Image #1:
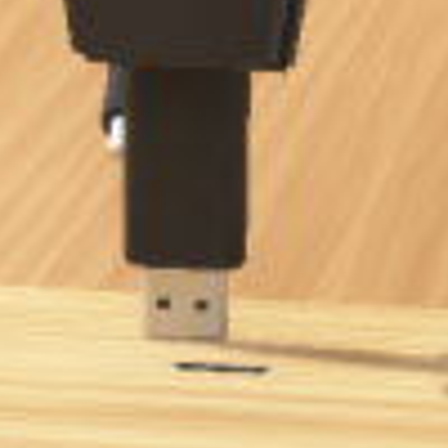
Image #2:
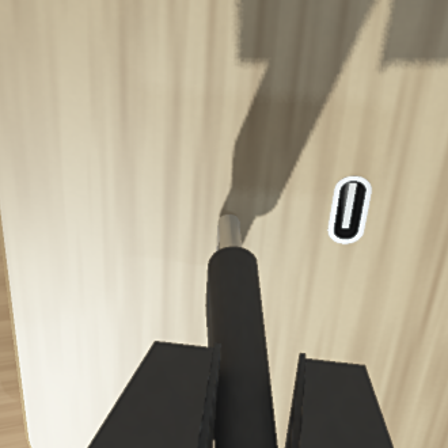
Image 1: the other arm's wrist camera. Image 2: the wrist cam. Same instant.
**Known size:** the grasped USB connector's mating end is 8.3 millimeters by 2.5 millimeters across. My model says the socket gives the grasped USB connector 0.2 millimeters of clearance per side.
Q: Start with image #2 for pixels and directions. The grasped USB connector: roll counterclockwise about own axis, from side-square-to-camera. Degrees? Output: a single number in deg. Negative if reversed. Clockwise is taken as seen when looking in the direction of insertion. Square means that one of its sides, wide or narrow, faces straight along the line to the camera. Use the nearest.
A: -7
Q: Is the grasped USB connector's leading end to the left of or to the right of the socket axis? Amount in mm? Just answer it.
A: left, 14.1 mm
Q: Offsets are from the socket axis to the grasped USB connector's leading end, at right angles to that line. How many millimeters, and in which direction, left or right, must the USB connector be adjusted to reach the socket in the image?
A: 14.1 mm, right
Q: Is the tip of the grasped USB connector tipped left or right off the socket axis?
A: left
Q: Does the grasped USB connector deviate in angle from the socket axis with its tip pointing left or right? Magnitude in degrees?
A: left, 6°
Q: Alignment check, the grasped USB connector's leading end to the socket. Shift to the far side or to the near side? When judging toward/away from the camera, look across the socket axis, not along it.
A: near side
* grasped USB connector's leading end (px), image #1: (184, 336)
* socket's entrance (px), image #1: (221, 368)
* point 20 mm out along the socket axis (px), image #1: (227, 136)
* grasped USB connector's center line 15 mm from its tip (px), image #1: (185, 177)
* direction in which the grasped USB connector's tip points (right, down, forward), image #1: [-0.03, 0.93, 0.36]
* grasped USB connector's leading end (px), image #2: (227, 240)
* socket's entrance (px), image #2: (349, 210)
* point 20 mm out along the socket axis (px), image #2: (356, 338)
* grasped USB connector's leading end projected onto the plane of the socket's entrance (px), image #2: (227, 238)
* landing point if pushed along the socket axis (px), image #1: (184, 339)
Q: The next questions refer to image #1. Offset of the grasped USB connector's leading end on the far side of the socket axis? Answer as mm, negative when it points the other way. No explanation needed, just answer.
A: 14.3
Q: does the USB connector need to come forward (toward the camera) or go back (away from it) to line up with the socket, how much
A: forward, 14.3 mm
